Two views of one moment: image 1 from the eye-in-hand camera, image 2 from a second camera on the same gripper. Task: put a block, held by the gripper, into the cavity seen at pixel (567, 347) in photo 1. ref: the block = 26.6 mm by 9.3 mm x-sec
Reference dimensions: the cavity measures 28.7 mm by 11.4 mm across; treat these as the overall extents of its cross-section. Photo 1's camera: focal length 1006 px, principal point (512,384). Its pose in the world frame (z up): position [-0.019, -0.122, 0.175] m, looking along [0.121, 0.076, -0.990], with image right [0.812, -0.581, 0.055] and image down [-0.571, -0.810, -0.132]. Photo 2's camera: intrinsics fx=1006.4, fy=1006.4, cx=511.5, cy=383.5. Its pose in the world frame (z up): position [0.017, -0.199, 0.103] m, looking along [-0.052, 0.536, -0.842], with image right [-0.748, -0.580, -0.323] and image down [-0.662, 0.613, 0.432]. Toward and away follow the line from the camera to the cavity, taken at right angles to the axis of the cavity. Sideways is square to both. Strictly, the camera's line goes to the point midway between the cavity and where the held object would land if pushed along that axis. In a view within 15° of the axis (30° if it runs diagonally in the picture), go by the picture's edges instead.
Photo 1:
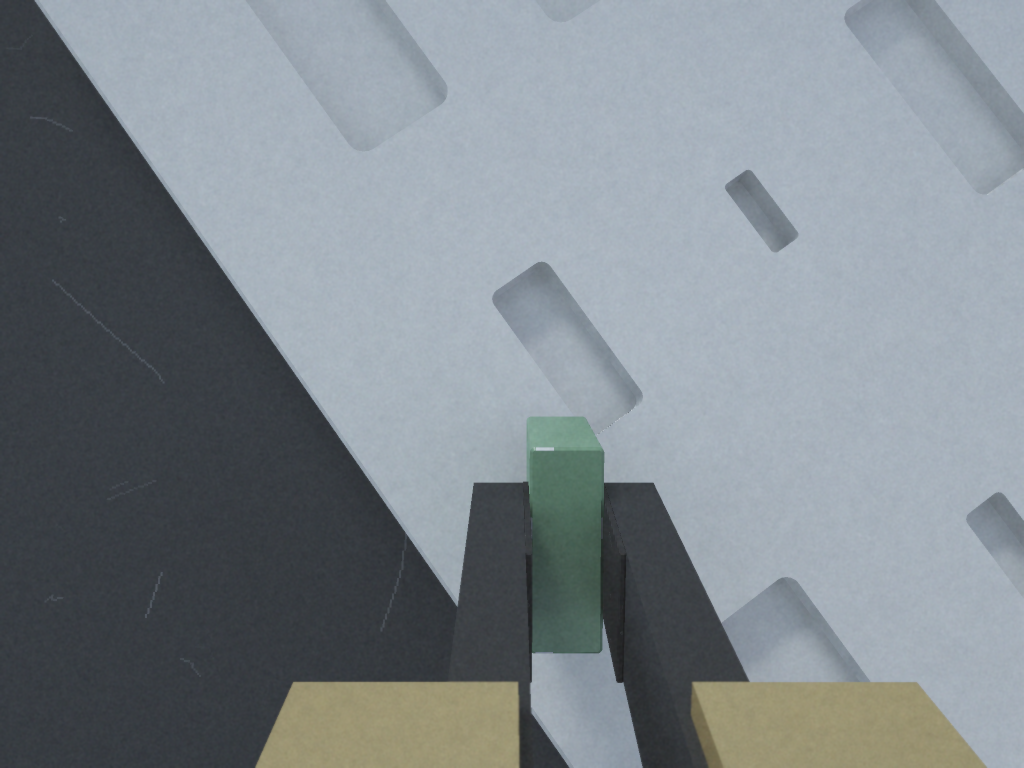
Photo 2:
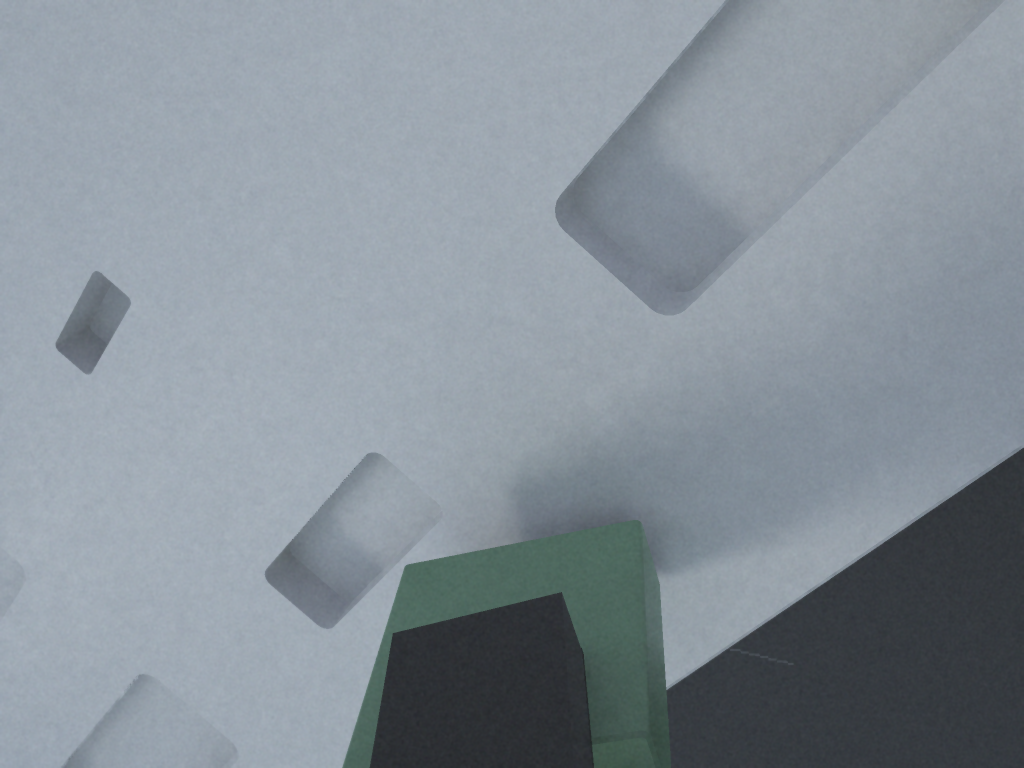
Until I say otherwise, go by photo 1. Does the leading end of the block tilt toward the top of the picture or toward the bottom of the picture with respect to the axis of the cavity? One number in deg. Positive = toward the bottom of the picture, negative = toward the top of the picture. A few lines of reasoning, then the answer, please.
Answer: Leading end at (556,501)
20 mm back along its center line: (562,532)
If it were straight, that would be at (570,498)
The difference has a component of 34.1 px toward the bottom of the picture
At about 7.45 px/mm, that's 34.1 / 7.45 = 4.6 mm
Its rear end leans asin(4.6 / 20) = 13° that way, so its leading end points toward the top of the picture
Answer: -13

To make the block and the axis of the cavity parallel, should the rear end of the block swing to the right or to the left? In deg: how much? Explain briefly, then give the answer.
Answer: Leading end at (556,501)
20 mm back along its center line: (562,532)
If it were straight, that would be at (570,498)
The difference has a component of 7.9 px to the left
At about 7.36 px/mm, that's 7.9 / 7.36 = 1.1 mm
Its rear end leans asin(1.1 / 20) = 3° that way, so its leading end points to the right
Answer: right, 3°

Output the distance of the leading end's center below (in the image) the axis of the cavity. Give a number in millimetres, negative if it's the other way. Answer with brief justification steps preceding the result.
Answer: Leading end at (556,501), cavity at (567,347)
Gap along the axis ≈ 4.2 mm
Pushed straight in, it lands at (553,501)
Its miss has a component of 154.1 px toward the bottom of the picture
Scale that way ≈ 6.2 px/mm
Offset = 154.1 / 6.2 = 24.9 mm
Answer: 24.9

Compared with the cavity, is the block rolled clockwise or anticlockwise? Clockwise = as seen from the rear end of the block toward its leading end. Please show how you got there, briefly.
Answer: Across its leading end, its midline runs from (526,501) to (586,501)
Matched to the cavity, that would run from (531,518) to (580,484)
So it's rolled about 35° clockwise
Answer: clockwise
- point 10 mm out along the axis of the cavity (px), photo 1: (574,336)
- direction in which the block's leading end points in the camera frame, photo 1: [0.00, -0.10, 1.00]
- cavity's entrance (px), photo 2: (348,546)
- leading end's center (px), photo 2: (530,575)
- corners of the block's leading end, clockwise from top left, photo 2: (402,563), (640,516), (661,587), (429,629)
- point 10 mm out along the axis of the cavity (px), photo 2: (307,596)
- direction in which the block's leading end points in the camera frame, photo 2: [0.09, -0.44, 0.89]
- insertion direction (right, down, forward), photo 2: [0.32, -0.43, 0.84]
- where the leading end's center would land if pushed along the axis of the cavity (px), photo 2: (542,553)

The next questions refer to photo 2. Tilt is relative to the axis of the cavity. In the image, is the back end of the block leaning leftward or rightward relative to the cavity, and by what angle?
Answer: Rightward, 11°

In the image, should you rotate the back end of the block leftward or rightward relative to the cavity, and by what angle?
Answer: Leftward, 11°
